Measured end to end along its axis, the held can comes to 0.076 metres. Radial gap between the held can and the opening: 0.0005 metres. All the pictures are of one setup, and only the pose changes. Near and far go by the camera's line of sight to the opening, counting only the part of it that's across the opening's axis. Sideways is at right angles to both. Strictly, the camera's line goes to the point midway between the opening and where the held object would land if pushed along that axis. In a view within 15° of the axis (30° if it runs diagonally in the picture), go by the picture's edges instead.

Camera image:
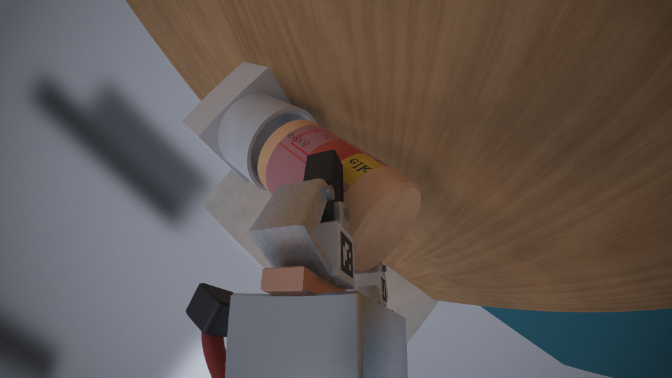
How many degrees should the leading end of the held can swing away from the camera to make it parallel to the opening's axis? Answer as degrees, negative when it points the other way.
-3
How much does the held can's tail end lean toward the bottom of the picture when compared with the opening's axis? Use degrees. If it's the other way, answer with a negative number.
4
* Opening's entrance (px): (286, 151)
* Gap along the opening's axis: 12.6 mm

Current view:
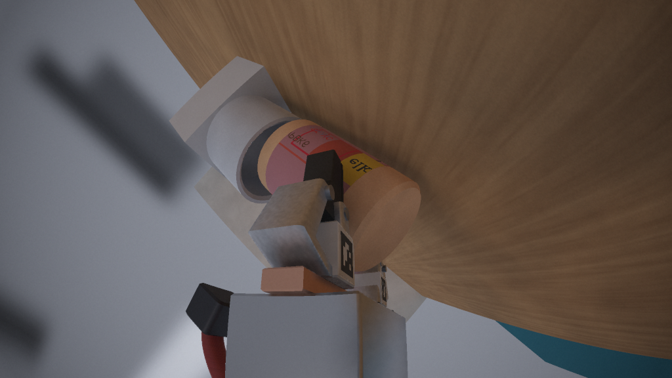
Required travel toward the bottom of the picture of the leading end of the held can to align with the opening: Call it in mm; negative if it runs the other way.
7.5
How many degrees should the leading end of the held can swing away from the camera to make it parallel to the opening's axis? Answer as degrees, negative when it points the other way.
-6
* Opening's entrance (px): (279, 162)
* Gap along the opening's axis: 2.5 mm

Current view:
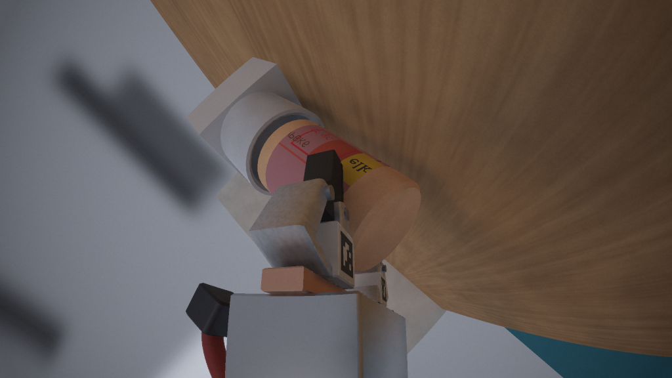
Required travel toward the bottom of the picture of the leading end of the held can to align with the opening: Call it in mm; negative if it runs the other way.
0.0
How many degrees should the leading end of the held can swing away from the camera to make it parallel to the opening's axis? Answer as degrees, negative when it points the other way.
0
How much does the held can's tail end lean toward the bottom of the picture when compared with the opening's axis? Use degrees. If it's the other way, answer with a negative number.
0
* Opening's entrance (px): (289, 154)
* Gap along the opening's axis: 2.9 mm

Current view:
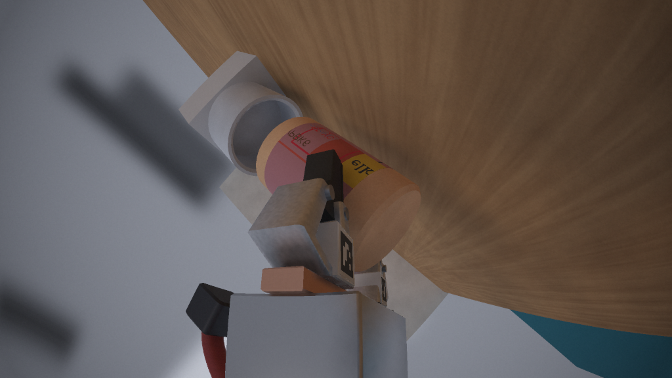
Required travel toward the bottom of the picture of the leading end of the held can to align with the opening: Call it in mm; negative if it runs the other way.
0.1
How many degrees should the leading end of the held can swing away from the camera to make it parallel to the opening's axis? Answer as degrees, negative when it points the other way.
3
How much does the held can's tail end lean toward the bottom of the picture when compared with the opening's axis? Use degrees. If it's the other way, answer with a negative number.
1
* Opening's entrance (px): (268, 137)
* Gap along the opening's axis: 26.8 mm

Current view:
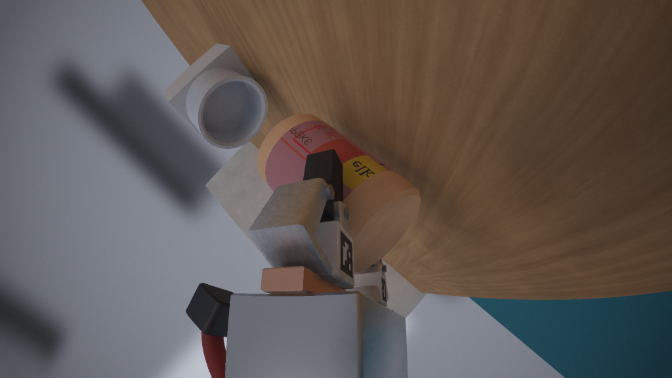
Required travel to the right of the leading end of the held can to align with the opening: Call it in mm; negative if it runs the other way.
-7.9
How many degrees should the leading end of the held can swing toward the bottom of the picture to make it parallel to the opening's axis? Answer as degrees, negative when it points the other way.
5
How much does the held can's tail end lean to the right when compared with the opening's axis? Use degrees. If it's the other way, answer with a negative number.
-1
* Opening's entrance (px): (234, 113)
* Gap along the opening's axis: 67.4 mm

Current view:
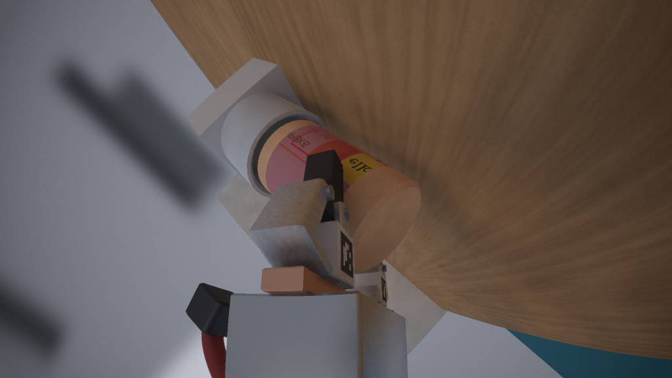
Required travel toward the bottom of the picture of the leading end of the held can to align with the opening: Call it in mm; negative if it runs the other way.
0.2
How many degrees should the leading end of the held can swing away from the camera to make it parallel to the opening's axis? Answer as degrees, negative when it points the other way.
0
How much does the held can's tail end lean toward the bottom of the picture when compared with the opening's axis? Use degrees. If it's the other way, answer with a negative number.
0
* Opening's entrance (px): (290, 156)
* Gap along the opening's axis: 0.7 mm

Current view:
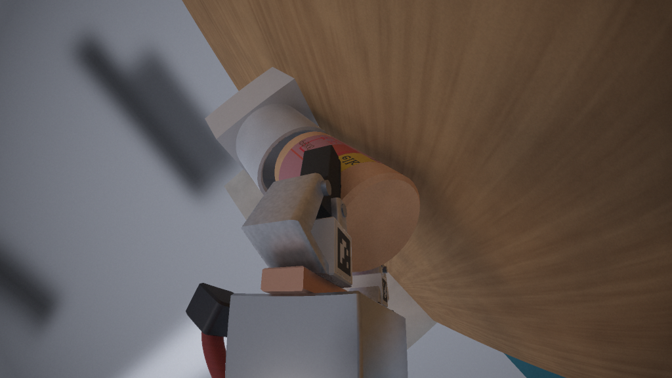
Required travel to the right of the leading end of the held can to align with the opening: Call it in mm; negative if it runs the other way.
-5.1
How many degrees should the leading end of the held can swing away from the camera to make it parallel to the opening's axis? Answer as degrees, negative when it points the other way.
-17
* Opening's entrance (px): (298, 167)
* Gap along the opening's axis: 6.9 mm

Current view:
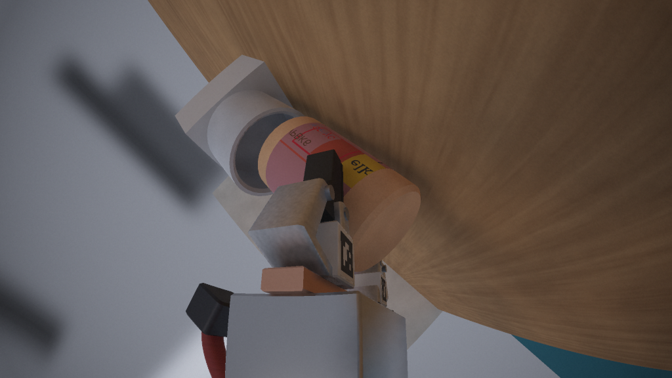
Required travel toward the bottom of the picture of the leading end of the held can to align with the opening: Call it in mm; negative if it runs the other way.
7.1
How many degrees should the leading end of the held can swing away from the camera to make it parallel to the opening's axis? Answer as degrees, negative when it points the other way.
1
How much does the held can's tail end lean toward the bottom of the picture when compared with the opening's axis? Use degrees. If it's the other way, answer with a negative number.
2
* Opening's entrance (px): (274, 154)
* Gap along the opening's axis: 5.5 mm
